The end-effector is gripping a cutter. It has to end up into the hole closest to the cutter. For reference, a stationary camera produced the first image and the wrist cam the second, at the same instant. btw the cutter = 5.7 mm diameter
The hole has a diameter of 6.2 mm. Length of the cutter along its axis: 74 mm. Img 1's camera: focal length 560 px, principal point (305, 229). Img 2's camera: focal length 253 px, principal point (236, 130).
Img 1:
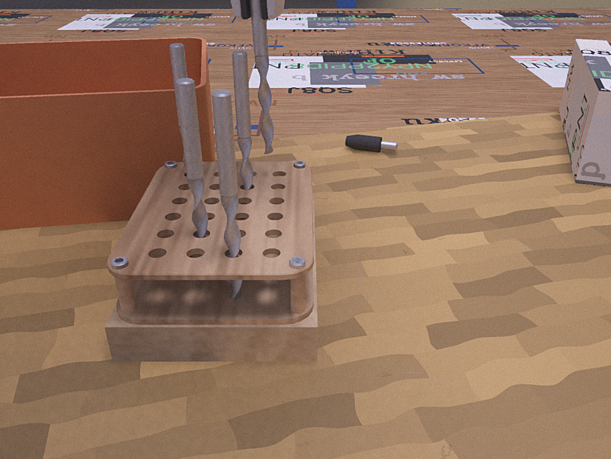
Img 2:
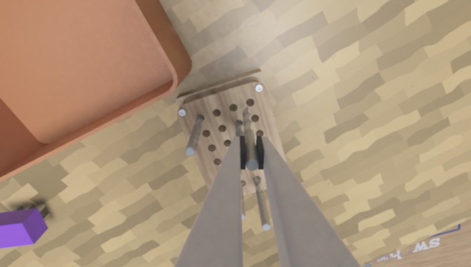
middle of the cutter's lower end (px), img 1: (268, 152)
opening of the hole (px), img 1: (279, 174)
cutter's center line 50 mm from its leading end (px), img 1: (259, 31)
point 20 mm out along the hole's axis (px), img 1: (278, 130)
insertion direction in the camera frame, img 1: [0.00, 0.87, 0.50]
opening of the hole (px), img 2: (250, 102)
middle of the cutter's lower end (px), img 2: (246, 110)
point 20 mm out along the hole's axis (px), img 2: (252, 110)
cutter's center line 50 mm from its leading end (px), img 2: (249, 141)
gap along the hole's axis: 11 mm
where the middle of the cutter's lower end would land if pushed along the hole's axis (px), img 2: (245, 105)
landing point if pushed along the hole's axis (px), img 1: (269, 175)
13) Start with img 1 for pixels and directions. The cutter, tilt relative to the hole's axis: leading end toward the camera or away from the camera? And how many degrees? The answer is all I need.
0°
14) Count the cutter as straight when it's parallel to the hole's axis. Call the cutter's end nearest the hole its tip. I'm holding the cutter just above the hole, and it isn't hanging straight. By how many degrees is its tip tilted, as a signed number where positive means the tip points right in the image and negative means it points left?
2°
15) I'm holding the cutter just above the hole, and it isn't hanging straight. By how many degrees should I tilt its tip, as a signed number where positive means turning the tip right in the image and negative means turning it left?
-2°
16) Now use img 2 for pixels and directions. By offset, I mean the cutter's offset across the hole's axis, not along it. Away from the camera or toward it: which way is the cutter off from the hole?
away
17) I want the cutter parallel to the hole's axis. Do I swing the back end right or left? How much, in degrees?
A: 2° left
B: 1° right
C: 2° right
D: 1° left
C
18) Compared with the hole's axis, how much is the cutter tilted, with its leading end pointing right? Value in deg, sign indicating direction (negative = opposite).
2
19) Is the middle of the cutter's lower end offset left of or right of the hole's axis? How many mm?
left, 4 mm
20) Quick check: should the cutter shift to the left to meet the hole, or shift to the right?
It should shift to the right.
